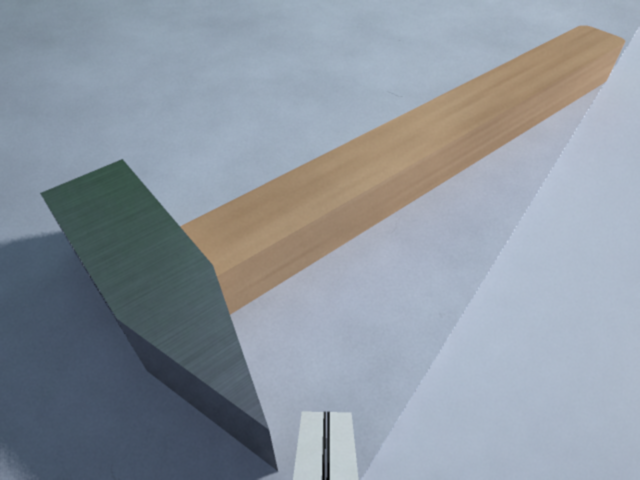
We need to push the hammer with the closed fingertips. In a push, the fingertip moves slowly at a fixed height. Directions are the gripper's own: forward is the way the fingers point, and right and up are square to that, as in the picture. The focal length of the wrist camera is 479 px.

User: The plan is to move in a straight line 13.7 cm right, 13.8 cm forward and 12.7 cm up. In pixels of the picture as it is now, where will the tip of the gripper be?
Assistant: (610, 57)

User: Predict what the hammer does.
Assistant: It slides along with almost no turn.

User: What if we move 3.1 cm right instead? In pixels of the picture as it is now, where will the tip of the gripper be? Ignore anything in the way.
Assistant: (459, 444)

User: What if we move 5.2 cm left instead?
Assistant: (105, 437)
